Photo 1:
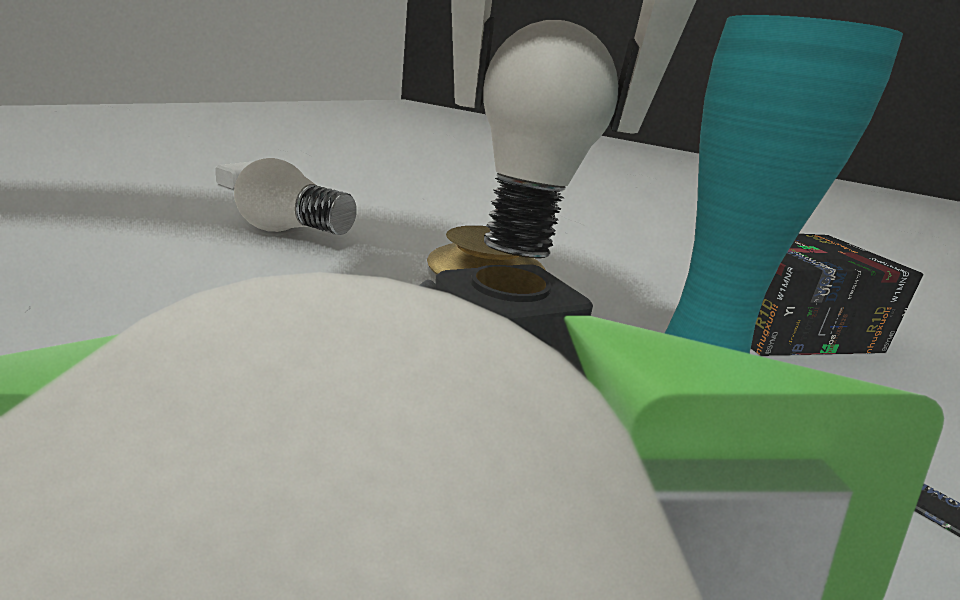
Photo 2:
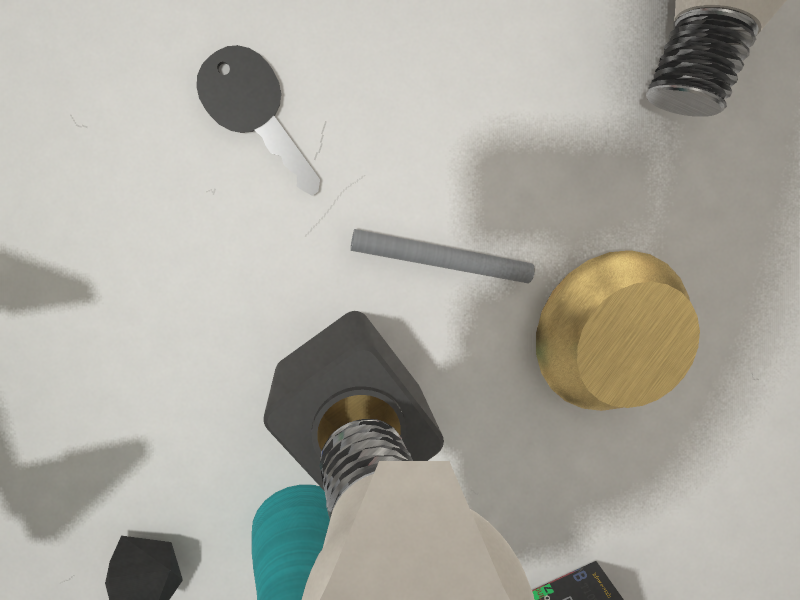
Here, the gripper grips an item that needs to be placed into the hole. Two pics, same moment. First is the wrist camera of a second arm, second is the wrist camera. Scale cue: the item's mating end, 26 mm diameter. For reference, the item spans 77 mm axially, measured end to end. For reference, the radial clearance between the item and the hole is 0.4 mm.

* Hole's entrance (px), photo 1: [511, 279]
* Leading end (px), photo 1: [516, 249]
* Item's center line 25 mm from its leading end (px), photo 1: [531, 181]
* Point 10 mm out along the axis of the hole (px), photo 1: [515, 254]
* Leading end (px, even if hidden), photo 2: [361, 455]
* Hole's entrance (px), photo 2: [359, 433]
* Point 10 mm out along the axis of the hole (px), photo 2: [361, 450]
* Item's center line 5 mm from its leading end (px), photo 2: [365, 465]
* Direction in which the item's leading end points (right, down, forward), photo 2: [-0.27, -0.29, 0.92]
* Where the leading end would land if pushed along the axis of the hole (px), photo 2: [358, 433]
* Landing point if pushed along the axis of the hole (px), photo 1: [511, 279]

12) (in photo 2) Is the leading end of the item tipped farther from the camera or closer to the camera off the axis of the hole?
Closer

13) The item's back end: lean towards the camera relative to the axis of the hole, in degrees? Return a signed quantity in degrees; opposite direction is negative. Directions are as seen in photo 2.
-4

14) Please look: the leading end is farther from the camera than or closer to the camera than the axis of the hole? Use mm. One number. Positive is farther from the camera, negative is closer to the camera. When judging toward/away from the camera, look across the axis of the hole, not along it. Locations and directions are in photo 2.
0.2

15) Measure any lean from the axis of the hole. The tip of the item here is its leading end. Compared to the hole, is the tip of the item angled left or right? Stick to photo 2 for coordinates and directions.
Left.

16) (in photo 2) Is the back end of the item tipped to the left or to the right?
right

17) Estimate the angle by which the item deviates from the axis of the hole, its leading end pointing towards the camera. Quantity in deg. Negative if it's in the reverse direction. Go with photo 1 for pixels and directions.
7

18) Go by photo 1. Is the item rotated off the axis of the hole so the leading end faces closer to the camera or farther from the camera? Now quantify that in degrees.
7° closer
